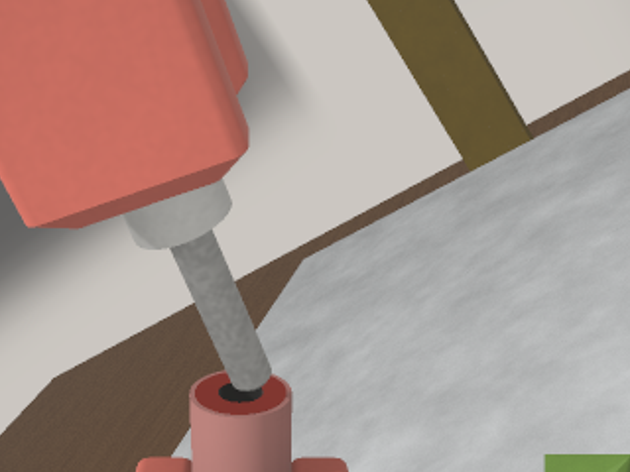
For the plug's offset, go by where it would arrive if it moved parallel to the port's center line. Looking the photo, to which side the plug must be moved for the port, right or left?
Left

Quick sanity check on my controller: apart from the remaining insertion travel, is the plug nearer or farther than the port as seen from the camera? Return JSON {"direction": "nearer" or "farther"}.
{"direction": "nearer"}

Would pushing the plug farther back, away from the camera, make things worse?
No

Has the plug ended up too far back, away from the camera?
No

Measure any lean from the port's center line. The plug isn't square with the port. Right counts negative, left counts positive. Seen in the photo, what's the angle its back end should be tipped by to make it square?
-19.5°

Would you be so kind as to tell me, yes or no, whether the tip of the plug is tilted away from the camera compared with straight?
Yes
